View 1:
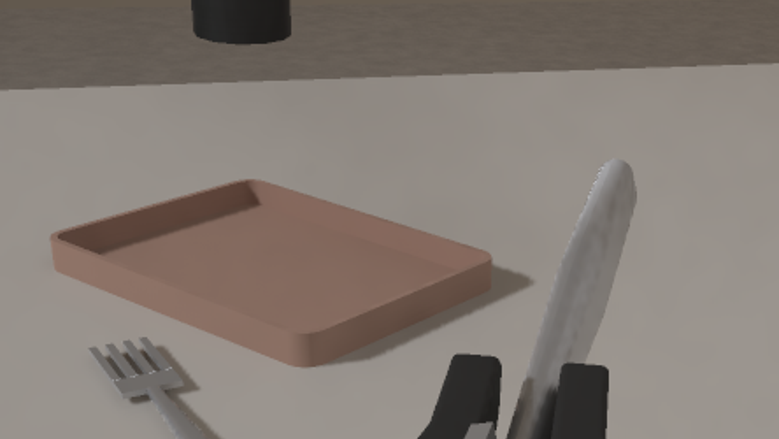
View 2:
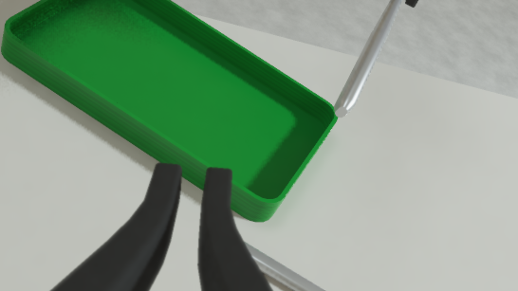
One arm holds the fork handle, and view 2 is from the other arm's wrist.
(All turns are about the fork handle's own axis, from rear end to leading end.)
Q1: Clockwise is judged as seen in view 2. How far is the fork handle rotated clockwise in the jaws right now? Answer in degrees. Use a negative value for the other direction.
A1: 14.6
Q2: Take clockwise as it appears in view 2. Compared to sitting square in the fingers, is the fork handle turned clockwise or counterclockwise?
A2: clockwise
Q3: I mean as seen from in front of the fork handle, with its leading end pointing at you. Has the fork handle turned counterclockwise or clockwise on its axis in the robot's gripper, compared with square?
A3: clockwise
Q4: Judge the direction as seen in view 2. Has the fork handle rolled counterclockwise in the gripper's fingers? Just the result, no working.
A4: no
